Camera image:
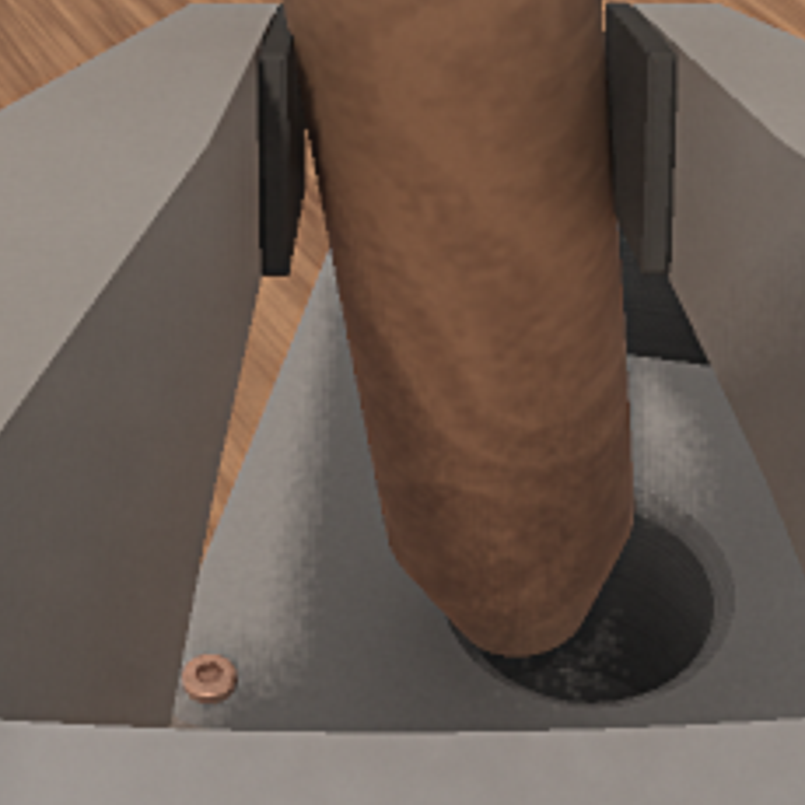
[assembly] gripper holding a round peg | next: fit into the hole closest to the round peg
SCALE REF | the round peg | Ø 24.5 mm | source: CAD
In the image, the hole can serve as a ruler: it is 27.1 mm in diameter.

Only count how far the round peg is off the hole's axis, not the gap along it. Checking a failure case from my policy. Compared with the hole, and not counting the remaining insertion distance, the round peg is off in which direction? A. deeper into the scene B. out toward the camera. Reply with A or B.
B
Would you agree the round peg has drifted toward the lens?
Yes
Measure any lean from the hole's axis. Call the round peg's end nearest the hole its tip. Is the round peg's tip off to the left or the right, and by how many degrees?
The right, 8°
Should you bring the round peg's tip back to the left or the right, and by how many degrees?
The left, 8°
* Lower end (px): x=521, y=604
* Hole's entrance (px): x=589, y=588
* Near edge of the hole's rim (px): x=579, y=691
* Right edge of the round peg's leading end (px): x=587, y=605
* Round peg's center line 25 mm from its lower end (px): x=500, y=439
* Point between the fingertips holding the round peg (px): x=454, y=96
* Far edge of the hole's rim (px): x=597, y=493
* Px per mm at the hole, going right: 9.5
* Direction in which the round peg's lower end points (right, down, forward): [0.13, 0.86, 0.49]
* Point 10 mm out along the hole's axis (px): x=596, y=528
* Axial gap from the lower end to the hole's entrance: 1.1 mm
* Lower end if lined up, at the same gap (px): x=589, y=581
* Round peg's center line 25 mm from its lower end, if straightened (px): x=535, y=444
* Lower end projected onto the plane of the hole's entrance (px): x=520, y=610
